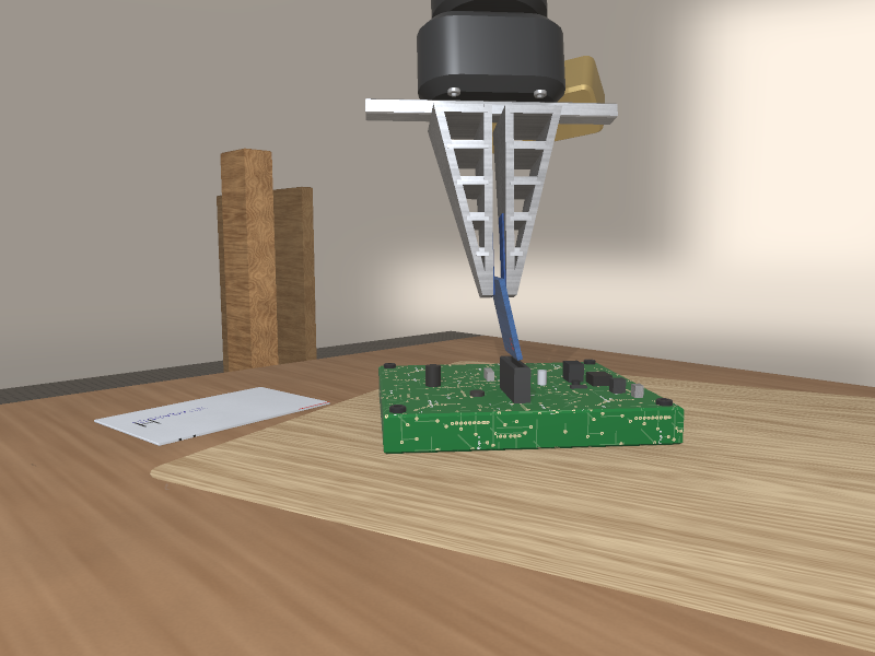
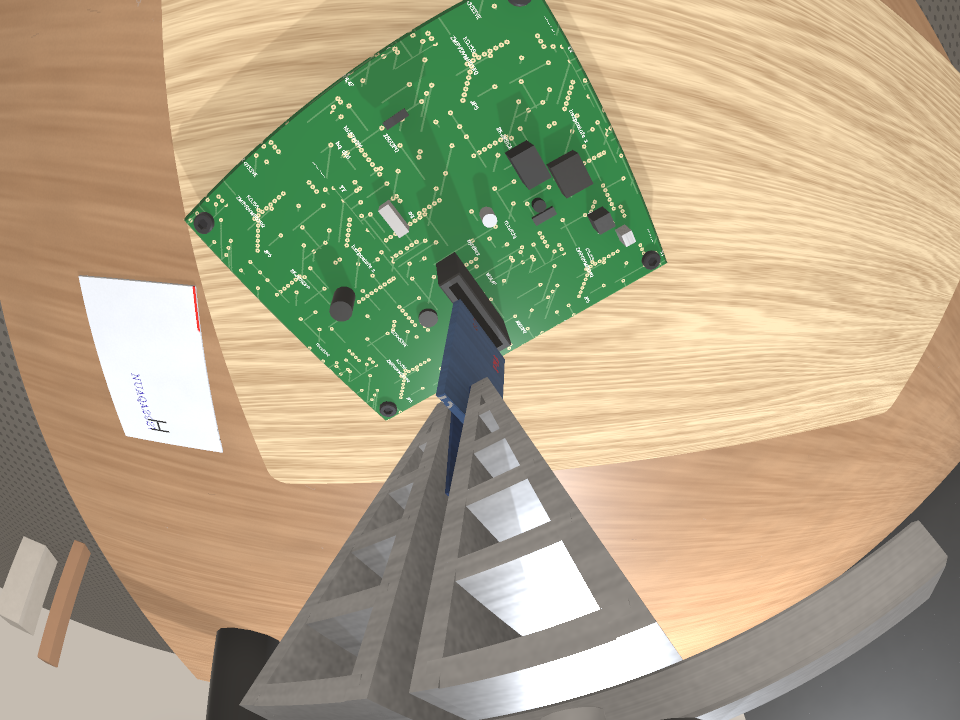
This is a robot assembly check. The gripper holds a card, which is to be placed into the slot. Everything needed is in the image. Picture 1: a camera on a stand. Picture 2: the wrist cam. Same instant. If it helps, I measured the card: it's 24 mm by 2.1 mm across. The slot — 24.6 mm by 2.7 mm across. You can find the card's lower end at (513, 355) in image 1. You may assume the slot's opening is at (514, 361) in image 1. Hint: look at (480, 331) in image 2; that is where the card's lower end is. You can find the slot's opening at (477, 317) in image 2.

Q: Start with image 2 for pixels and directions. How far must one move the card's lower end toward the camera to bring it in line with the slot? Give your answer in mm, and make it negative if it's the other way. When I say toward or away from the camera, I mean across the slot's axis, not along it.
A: 3
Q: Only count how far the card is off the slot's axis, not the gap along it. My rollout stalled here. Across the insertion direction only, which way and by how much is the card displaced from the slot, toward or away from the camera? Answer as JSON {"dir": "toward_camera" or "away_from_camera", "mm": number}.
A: {"dir": "away_from_camera", "mm": 3}
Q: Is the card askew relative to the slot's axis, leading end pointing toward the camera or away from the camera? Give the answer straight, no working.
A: toward
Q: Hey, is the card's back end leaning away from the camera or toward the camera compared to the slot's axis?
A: away
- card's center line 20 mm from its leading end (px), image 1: (502, 306)
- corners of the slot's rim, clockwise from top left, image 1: (505, 356), (511, 356), (524, 367), (518, 367)
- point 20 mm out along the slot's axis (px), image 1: (515, 312)
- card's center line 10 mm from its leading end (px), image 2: (477, 357)
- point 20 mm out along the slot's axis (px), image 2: (488, 361)
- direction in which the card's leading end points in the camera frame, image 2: [0.07, -0.70, 0.71]
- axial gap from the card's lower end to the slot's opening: 3 mm
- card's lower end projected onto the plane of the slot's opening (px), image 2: (479, 325)
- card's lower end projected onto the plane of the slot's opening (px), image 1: (513, 362)
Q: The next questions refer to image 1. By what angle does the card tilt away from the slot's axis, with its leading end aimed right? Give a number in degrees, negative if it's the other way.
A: 13.5
